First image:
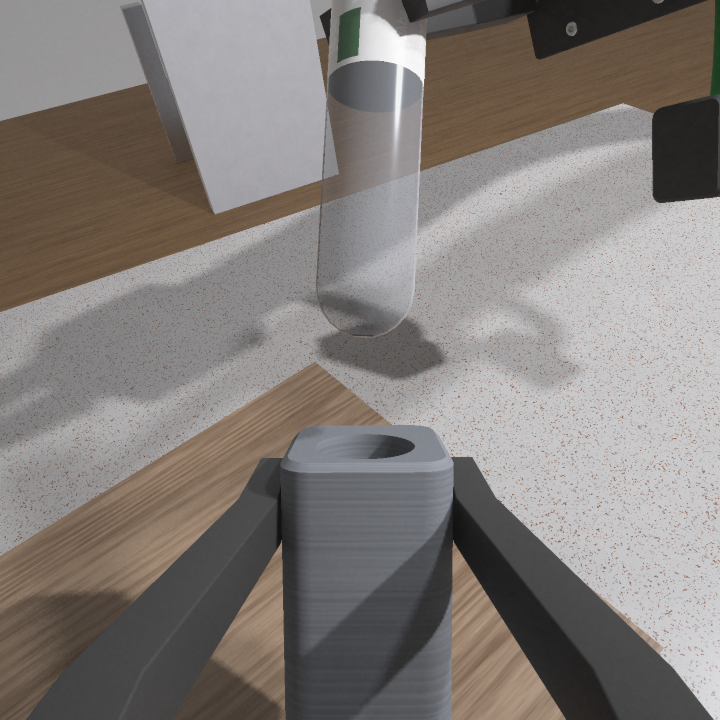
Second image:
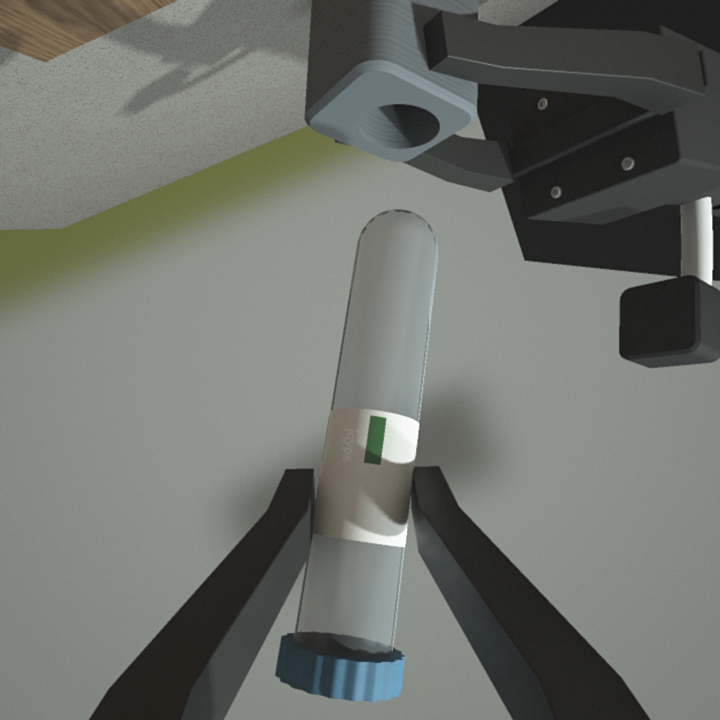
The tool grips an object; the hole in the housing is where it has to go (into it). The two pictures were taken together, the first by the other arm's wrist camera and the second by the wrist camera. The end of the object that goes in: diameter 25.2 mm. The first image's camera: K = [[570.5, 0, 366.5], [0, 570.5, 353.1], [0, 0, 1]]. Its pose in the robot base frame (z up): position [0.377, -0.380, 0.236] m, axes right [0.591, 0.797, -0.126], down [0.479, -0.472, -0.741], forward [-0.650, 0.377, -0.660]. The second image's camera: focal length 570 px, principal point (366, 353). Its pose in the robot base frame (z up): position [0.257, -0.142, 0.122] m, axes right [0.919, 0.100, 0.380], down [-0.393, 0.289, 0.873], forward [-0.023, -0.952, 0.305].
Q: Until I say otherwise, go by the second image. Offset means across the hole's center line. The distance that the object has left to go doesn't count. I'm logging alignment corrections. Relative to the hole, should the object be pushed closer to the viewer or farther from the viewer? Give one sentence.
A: It should be pushed closer to the viewer.

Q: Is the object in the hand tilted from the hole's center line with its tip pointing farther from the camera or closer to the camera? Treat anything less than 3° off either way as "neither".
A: Farther

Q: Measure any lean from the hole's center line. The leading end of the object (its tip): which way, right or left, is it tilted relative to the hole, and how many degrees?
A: Right, 5°

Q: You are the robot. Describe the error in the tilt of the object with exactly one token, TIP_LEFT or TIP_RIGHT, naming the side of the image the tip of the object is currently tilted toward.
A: TIP_RIGHT
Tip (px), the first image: (362, 336)
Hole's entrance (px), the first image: (365, 445)
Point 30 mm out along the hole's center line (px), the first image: (364, 331)
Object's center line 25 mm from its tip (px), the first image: (367, 240)
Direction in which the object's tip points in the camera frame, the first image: [-0.05, 1.00, -0.07]
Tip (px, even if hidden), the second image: (402, 215)
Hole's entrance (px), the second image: (399, 127)
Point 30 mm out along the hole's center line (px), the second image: (396, 216)
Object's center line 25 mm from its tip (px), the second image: (392, 288)
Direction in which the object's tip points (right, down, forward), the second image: [0.14, -0.95, 0.29]
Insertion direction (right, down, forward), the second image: [0.04, -0.99, 0.16]
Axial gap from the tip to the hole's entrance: 28.8 mm
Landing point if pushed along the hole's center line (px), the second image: (404, 131)
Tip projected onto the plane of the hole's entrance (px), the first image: (363, 448)

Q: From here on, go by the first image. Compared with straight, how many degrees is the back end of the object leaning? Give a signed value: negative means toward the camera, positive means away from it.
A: +9°

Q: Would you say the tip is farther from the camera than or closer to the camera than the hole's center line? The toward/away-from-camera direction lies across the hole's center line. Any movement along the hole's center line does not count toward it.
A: Closer
